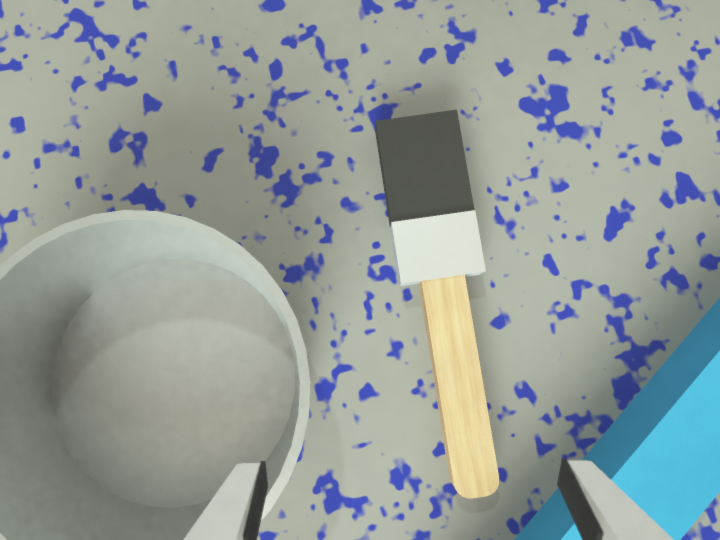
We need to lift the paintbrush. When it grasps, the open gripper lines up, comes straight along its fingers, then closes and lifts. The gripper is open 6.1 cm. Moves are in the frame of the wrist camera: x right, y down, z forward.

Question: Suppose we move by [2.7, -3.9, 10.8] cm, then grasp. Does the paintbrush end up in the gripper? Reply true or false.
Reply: true

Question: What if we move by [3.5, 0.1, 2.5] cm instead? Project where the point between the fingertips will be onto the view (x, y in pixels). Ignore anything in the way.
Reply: [539, 439]

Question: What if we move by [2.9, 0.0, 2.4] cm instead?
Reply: [516, 434]

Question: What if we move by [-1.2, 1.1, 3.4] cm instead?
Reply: [357, 463]

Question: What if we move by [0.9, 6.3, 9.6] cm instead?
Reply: [410, 535]
